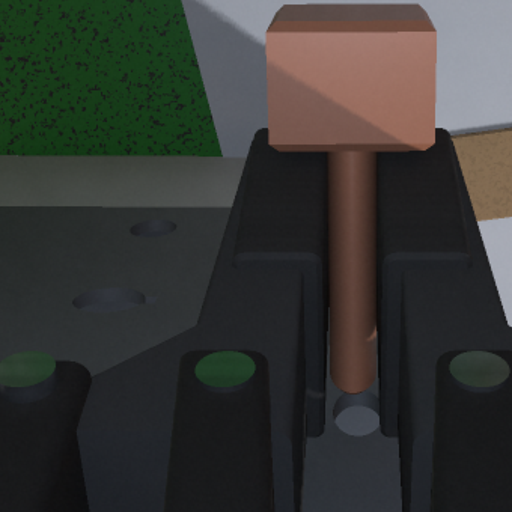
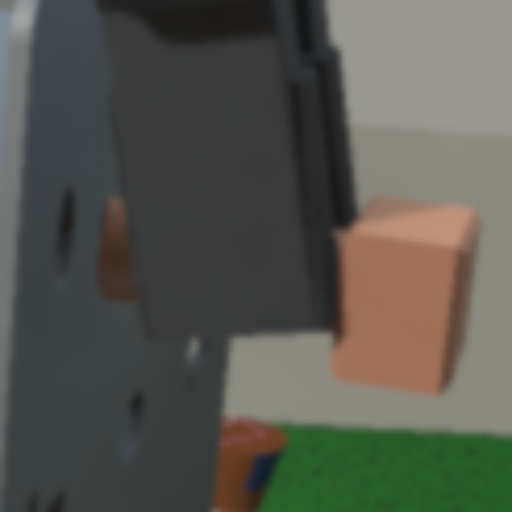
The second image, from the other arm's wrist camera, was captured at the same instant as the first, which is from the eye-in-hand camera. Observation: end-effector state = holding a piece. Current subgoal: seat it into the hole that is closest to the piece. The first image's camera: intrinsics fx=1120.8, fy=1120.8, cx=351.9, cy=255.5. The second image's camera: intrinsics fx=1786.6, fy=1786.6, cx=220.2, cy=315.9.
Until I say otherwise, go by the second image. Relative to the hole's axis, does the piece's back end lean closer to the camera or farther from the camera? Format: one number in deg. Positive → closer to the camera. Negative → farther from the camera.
0

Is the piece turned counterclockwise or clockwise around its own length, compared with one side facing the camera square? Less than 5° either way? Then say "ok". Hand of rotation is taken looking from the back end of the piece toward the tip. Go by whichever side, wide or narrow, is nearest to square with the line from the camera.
counterclockwise

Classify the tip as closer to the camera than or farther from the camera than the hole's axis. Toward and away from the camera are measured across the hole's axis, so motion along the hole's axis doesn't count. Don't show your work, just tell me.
farther

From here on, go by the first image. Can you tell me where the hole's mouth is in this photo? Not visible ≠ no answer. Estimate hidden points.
(358, 411)

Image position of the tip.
(353, 373)

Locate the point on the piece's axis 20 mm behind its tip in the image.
(352, 212)

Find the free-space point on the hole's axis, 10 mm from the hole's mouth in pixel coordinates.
(358, 333)

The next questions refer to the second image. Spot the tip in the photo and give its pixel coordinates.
(104, 248)

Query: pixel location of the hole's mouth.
(65, 238)

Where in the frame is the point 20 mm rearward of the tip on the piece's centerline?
(271, 272)

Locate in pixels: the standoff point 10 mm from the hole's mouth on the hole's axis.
(147, 252)

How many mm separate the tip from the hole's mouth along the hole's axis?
4.7 mm

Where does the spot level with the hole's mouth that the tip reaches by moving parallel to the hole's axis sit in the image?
(66, 241)

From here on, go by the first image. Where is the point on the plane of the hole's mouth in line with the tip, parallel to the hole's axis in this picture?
(353, 409)
